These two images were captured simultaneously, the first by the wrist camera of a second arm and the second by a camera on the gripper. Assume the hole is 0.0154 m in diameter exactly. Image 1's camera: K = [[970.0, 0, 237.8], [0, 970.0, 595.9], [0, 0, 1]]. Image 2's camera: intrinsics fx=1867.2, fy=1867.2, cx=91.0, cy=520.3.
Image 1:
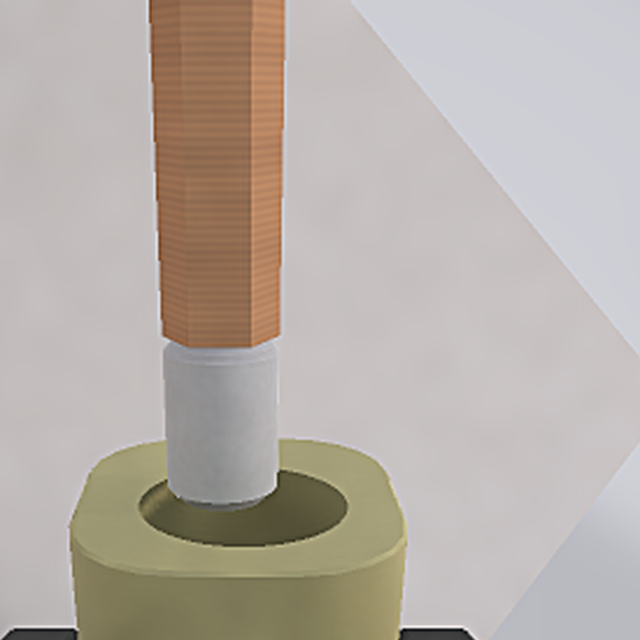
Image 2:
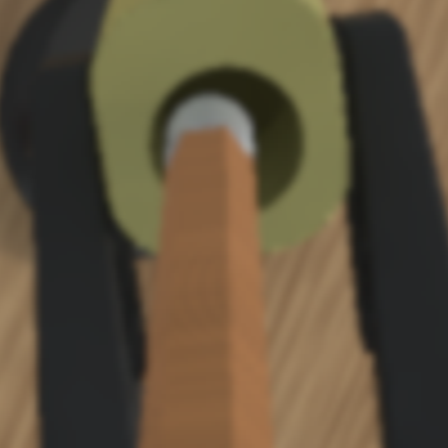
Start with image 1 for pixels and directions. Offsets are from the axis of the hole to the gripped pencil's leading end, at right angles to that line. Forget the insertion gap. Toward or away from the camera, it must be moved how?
Toward the camera
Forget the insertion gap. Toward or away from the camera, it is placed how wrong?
Too far away from the camera
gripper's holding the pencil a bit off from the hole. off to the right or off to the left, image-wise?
to the left
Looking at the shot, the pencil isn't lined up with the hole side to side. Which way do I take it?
Right
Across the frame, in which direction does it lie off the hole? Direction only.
left
